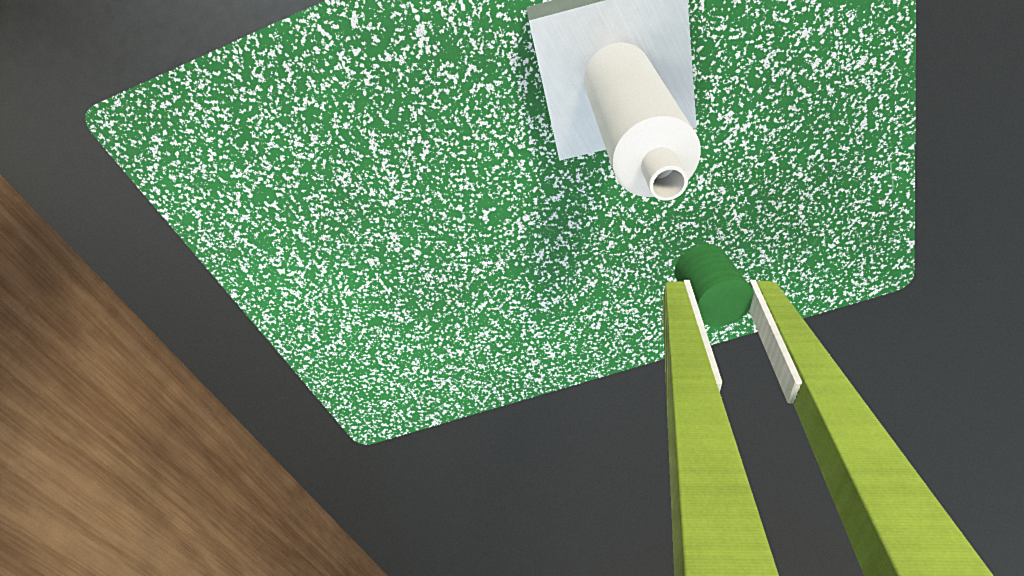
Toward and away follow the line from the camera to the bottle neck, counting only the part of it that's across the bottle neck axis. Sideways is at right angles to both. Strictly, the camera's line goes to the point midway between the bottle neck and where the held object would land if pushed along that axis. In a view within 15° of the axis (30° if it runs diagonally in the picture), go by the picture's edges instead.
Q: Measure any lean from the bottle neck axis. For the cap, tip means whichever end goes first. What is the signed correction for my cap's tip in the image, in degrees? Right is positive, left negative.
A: 6°
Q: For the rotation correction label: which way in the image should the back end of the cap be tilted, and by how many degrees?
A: Left, 6°
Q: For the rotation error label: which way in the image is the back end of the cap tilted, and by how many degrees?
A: Right, 6°
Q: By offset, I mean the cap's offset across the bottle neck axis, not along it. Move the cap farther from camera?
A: No
